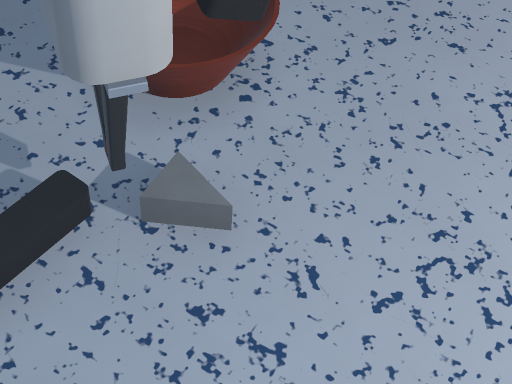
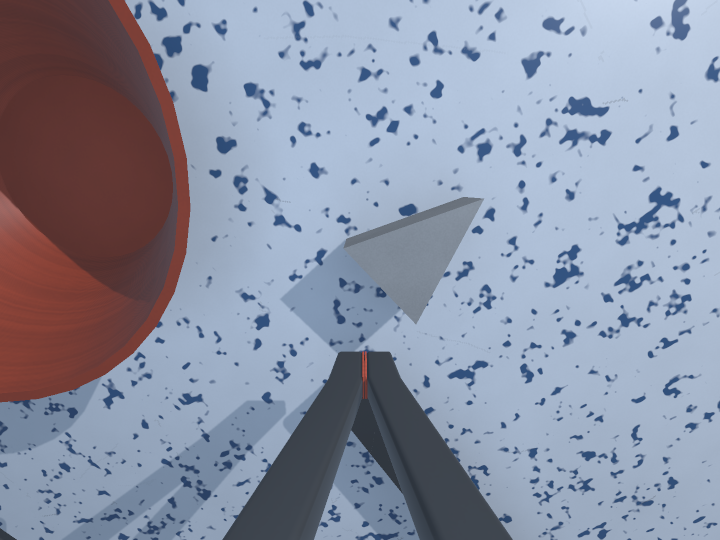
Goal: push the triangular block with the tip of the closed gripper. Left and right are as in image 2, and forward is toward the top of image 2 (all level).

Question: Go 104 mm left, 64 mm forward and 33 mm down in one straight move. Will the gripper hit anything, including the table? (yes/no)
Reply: yes
